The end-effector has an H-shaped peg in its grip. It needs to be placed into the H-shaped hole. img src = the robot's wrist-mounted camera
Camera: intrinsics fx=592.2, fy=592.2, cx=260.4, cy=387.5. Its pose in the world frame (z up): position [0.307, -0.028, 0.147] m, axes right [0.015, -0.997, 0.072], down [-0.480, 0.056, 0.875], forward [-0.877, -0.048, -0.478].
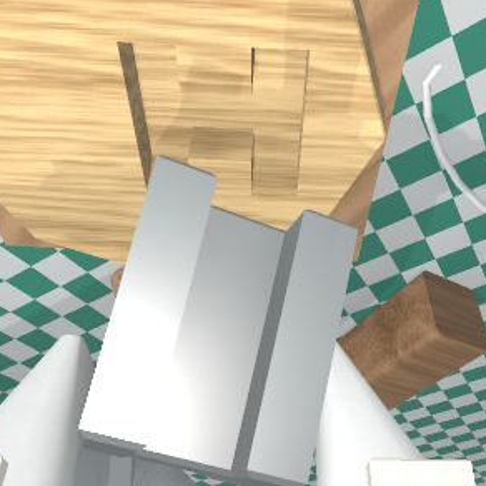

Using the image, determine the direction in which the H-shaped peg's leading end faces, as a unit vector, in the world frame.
[0.28, -0.28, -0.92]

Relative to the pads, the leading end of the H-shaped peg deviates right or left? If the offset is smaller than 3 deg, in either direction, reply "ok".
Right

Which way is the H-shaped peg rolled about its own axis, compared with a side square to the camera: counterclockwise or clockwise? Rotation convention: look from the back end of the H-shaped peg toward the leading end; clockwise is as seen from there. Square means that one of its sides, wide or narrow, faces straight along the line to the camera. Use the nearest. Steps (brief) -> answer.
Across its leading end, its midline runs from [152, 201] to [315, 258]
Square to the camera, that would run from [151, 207] to [319, 253]
So it's rolled about 9° clockwise
Answer: Clockwise

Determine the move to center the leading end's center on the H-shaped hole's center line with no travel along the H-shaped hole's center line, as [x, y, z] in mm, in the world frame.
[1.1, 6.5, -0.8]

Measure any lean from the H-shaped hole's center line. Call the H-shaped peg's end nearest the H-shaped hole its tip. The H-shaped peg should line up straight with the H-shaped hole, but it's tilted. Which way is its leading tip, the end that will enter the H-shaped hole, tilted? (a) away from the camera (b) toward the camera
b

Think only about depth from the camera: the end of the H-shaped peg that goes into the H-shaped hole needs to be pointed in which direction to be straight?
Away from the camera

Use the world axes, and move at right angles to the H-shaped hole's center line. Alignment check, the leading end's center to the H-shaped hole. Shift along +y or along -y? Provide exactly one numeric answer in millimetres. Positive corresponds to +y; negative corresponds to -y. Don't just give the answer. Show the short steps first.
Move right ≈ -6.6 mm, along [-0.12, -0.99, 0.12]
Move to the far side ≈ -0.3 mm, along [-0.99, 0.12, -0.01]
y: -6.6 × -0.99 + -0.3 × 0.12 = 6.5 mm
Answer: 6.5

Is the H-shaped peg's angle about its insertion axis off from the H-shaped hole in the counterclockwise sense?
No.

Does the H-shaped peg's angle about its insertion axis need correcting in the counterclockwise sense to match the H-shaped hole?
Yes.

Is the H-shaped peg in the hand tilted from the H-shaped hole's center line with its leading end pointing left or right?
Right

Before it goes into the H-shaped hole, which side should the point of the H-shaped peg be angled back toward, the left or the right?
It should be angled back toward the left.

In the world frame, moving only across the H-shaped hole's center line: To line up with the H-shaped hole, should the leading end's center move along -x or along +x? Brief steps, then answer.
Move right ≈ -6.6 mm, along [-0.12, -0.99, 0.12]
Move to the far side ≈ -0.3 mm, along [-0.99, 0.12, -0.01]
x: -6.6 × -0.12 + -0.3 × -0.99 = 1.1 mm
Answer: +x

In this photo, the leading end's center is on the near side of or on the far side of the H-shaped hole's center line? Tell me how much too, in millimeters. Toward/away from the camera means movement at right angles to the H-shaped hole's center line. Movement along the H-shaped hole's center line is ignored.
0.3 mm to the far side

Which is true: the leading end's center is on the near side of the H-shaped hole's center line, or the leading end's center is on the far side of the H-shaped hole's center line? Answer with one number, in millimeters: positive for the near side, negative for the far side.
-0.3

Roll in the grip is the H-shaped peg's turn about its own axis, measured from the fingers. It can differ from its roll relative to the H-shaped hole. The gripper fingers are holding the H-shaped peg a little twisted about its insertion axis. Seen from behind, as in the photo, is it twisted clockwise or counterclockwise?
Clockwise

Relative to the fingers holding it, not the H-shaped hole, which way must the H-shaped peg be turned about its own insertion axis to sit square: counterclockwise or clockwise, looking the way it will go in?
Counterclockwise

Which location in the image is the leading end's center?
[236, 230]

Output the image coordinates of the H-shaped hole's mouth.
[217, 129]

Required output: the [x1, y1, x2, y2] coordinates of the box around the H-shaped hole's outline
[120, 42, 309, 196]

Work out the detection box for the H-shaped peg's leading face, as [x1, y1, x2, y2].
[143, 163, 348, 279]

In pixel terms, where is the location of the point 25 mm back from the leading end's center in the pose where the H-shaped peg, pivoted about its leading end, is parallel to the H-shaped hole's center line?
[228, 325]

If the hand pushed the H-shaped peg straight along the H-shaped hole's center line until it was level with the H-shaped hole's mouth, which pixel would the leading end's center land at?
[245, 134]
